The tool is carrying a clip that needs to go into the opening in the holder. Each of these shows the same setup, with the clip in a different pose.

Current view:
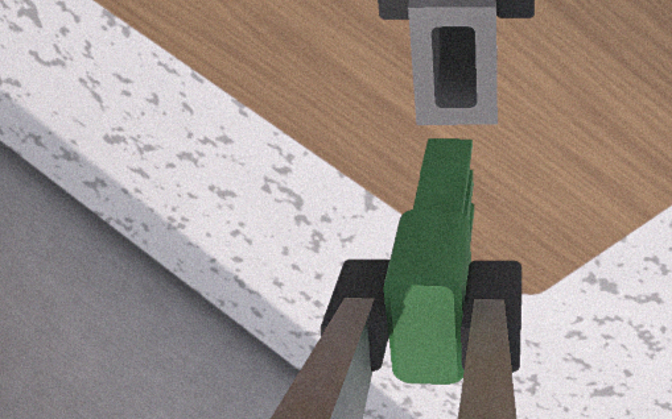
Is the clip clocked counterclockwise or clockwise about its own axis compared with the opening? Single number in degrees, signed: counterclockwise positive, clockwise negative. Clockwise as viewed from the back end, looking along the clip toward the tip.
0

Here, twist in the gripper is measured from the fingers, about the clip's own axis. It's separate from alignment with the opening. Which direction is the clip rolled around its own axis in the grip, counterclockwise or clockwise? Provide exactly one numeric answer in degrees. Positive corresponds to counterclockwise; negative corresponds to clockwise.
0

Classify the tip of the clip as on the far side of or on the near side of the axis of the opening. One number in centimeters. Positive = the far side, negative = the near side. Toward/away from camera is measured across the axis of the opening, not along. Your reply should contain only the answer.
+0.95

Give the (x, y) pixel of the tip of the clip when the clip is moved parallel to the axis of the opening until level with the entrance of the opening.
(455, 110)

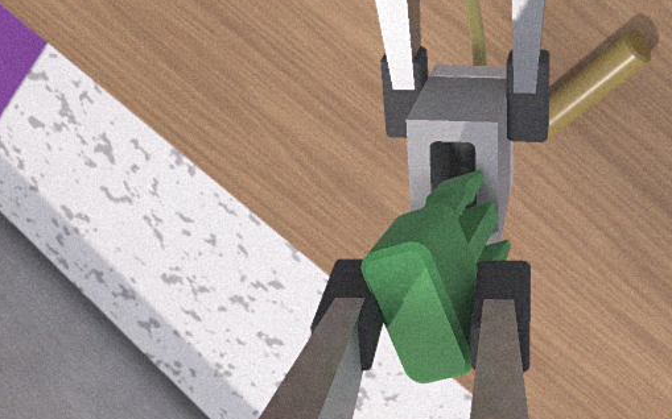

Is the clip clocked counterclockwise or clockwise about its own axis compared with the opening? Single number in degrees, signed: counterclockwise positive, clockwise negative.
+21

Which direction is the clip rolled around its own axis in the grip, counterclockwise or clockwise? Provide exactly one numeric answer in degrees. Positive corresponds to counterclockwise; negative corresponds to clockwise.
+21

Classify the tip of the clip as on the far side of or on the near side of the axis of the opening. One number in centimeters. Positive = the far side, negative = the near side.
+0.31

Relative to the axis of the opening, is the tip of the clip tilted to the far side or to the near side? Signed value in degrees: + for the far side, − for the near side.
+4

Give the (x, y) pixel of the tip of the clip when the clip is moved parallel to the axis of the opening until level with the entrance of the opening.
(478, 209)

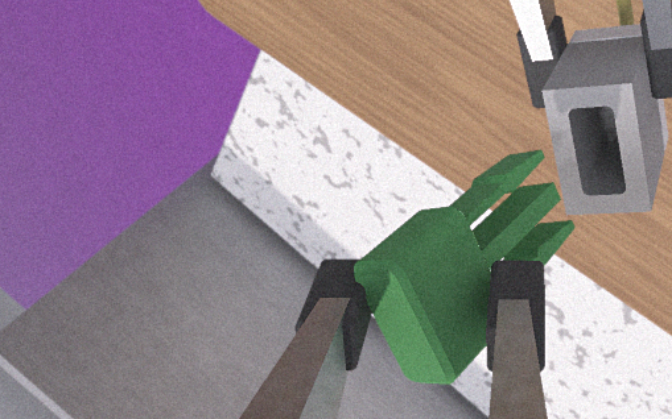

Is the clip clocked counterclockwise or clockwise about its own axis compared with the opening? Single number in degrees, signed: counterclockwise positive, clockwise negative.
+14

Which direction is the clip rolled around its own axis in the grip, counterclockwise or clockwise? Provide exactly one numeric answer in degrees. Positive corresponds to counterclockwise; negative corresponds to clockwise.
+27

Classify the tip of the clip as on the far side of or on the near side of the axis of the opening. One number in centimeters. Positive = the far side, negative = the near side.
+0.54

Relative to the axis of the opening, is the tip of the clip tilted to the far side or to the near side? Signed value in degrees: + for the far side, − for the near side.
-10

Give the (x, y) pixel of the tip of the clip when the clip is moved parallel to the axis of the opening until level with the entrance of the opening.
(554, 162)

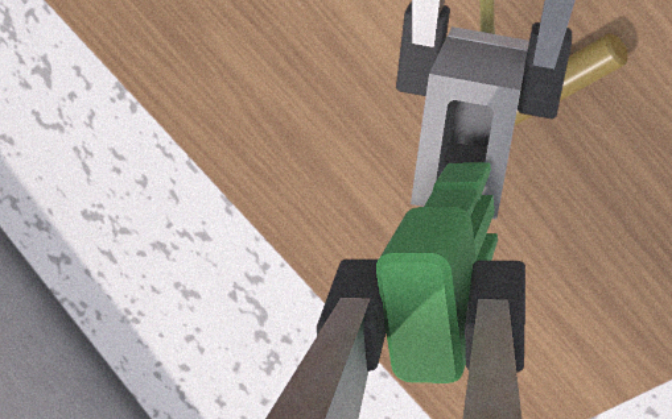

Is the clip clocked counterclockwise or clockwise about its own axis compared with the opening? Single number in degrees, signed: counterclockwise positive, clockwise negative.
+15

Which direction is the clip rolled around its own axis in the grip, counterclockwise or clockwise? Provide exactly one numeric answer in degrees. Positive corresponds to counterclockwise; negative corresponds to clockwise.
+5

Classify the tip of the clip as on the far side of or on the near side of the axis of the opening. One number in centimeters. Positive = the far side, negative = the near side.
+0.85

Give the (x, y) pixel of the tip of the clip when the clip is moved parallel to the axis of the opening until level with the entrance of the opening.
(474, 195)

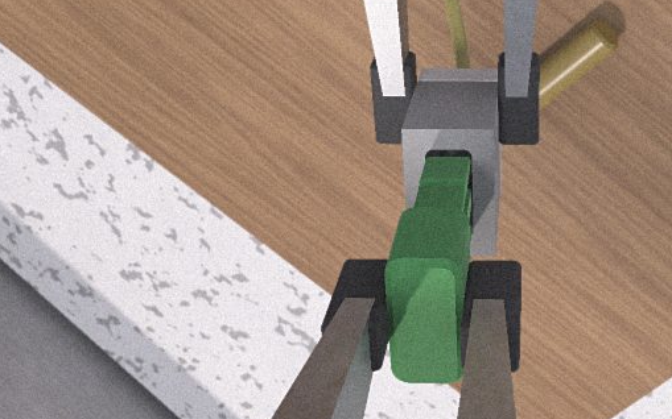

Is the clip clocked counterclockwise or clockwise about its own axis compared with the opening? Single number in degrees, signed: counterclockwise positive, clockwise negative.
0

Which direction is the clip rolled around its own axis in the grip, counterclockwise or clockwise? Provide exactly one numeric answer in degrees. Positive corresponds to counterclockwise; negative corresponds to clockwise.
0

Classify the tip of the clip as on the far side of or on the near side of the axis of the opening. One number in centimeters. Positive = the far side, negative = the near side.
0.00

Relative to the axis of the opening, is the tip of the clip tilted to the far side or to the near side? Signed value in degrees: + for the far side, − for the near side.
0

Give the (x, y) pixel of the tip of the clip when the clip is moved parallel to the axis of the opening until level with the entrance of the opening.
(449, 194)

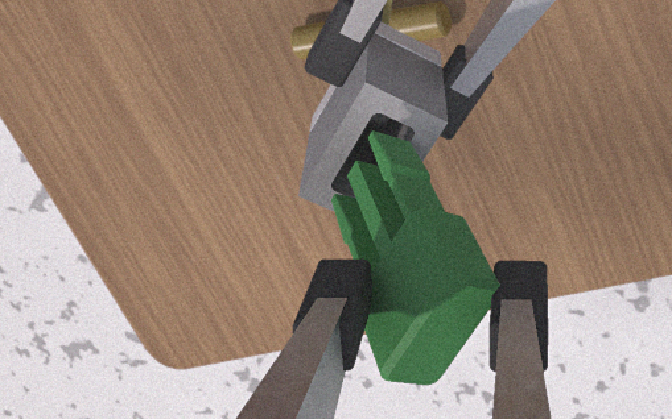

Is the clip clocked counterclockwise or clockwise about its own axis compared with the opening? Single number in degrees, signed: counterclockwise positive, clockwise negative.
0

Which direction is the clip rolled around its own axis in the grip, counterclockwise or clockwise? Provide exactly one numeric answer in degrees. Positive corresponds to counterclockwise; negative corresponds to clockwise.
-34

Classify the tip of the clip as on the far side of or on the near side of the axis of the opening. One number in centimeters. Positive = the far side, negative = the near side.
0.00

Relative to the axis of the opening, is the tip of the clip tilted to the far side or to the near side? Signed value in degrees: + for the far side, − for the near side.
-7

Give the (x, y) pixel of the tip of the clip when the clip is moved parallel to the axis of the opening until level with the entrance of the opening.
(371, 159)

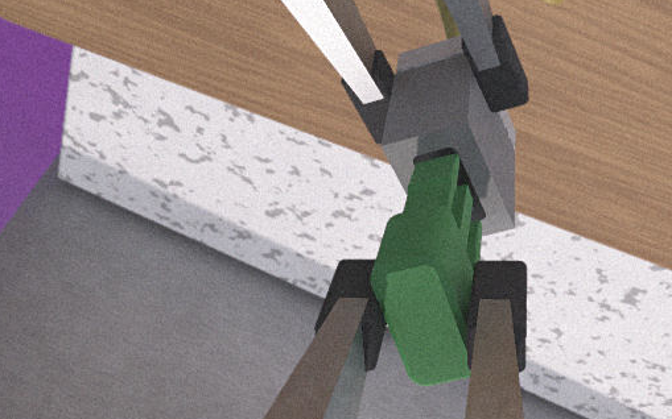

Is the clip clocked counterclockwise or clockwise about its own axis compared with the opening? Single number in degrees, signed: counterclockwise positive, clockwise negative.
-2

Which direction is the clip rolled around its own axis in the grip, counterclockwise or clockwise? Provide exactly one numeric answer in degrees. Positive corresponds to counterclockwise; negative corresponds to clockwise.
+16

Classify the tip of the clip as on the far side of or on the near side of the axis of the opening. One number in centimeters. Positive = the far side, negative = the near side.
+0.01

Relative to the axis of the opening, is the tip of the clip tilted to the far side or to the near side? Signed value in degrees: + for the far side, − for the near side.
+12

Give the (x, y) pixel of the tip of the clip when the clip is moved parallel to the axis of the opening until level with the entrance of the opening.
(450, 189)

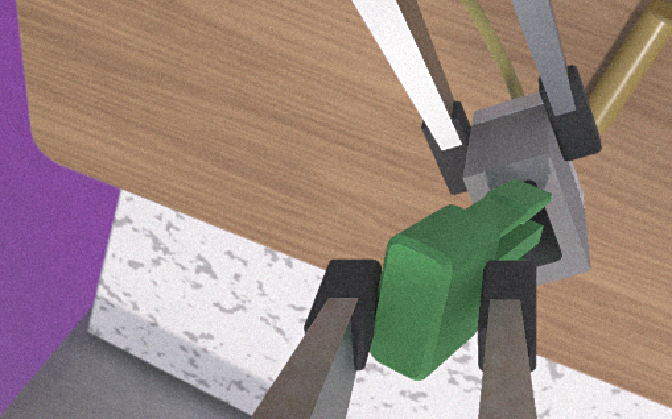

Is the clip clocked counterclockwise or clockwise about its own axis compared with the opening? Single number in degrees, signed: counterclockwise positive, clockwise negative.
-31

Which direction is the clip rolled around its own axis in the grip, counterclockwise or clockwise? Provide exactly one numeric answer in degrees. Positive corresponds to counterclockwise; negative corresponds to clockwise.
-14

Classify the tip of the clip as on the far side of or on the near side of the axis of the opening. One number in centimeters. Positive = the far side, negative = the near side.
-0.24

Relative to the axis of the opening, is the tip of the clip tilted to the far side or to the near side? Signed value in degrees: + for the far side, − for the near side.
+9

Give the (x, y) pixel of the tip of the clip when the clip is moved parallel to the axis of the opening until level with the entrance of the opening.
(523, 214)
